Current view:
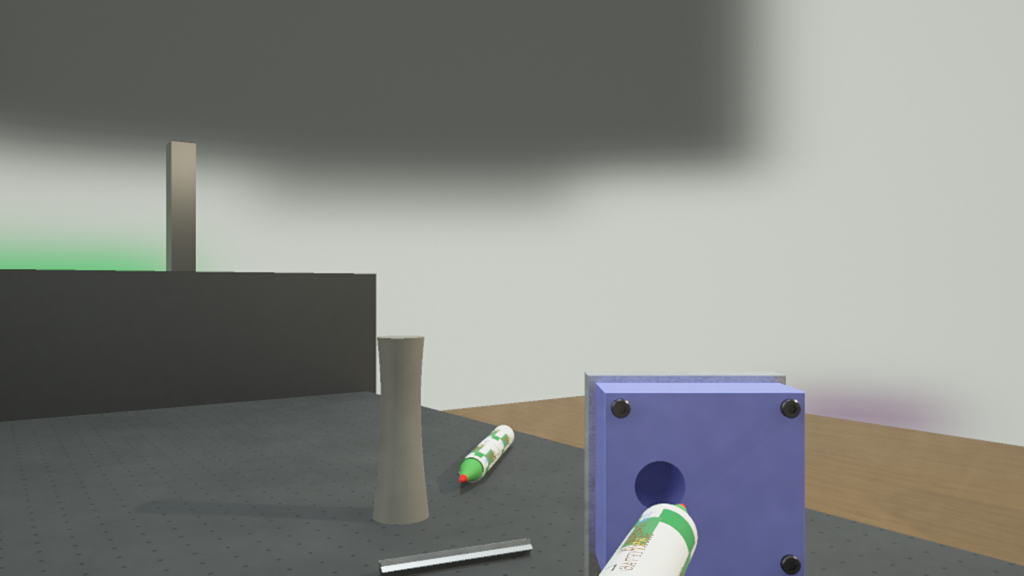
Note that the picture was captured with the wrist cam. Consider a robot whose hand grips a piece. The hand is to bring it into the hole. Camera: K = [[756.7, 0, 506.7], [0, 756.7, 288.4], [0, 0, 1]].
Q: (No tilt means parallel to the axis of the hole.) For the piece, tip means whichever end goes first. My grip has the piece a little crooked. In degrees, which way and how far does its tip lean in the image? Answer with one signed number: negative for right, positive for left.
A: -21°

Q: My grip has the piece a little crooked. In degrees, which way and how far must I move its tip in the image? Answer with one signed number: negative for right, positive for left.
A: 21°

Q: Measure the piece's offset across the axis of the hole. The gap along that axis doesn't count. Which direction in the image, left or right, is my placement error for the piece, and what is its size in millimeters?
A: Right, 2.3 mm

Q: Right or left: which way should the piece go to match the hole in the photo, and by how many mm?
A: Left, 2.3 mm
